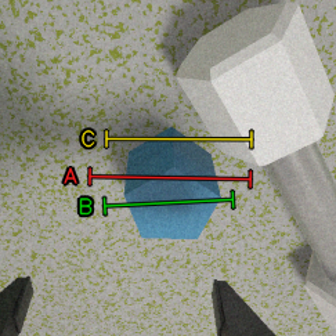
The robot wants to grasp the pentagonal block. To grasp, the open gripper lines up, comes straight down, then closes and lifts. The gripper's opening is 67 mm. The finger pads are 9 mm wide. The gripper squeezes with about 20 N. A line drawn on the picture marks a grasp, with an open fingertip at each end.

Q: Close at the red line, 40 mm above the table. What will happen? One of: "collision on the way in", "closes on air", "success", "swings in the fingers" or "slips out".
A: closes on air
